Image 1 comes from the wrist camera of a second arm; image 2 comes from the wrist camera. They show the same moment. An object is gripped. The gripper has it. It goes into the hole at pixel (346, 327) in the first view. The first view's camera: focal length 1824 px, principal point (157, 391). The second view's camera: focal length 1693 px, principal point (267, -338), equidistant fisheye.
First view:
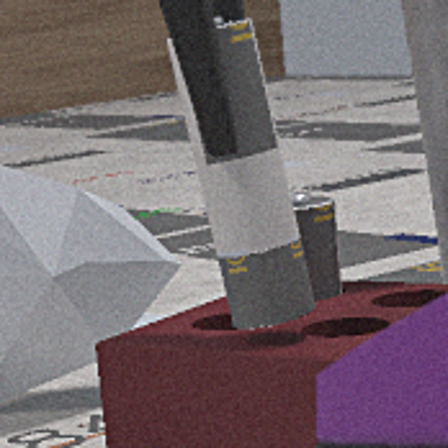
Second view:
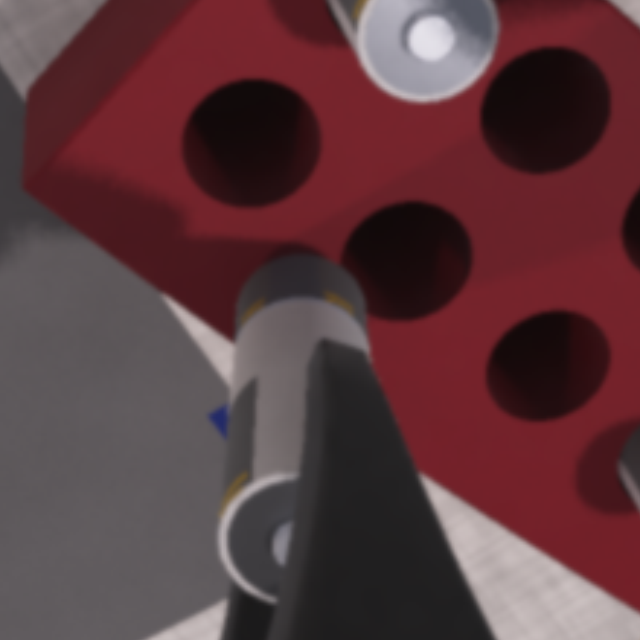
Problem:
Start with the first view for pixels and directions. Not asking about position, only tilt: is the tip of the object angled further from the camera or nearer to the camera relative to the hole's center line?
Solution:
nearer

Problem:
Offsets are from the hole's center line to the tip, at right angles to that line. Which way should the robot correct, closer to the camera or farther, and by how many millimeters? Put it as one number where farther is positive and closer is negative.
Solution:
+5.3 mm

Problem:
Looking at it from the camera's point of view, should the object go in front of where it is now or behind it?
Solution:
behind

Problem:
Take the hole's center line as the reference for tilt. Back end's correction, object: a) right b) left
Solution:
a

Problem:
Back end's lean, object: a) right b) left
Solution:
b

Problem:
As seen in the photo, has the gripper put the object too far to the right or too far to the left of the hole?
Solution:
It has put it too far to the left.

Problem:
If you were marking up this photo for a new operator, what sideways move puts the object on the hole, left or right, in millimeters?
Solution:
Right, 12.0 mm

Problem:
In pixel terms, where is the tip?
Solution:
(274, 318)

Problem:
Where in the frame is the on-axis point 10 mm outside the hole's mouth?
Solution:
(341, 270)

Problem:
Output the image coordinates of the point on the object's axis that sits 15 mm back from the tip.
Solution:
(255, 233)

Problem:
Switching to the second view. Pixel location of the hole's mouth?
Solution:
(406, 262)

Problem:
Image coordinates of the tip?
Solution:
(301, 311)

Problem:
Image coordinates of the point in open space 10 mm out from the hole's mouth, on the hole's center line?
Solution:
(424, 300)

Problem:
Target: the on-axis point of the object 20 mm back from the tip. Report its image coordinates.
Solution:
(301, 389)

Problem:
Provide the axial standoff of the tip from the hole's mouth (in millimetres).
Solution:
3.7

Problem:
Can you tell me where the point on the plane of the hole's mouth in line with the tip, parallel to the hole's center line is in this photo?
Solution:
(296, 296)

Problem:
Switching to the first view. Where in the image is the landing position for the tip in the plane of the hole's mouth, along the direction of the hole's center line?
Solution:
(276, 339)

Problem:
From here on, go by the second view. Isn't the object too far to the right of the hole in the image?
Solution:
No

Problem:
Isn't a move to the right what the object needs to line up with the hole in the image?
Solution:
Yes
